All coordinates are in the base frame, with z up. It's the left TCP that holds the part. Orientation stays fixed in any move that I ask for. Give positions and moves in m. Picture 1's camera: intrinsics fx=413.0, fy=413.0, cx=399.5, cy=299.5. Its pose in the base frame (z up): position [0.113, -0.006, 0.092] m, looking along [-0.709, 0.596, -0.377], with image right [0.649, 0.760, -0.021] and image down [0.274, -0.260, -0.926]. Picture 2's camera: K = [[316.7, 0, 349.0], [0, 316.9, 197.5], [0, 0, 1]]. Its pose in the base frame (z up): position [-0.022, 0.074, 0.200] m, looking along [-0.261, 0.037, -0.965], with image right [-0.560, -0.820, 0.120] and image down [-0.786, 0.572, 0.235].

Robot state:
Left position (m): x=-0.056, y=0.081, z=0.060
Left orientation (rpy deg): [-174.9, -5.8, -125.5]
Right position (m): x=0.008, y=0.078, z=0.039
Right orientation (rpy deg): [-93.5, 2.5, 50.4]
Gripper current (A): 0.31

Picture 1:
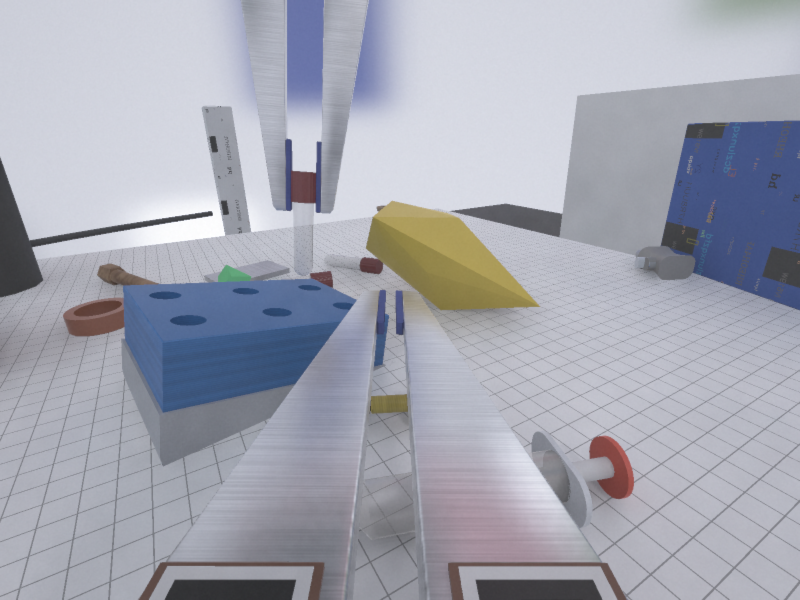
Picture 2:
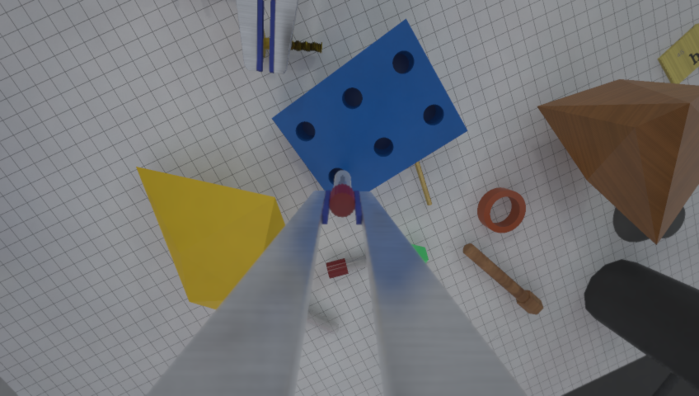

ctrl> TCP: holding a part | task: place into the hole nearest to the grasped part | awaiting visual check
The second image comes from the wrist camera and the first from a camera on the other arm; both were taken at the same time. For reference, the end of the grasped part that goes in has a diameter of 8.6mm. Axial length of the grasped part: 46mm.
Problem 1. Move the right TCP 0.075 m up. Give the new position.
x=0.008, y=0.078, z=0.114
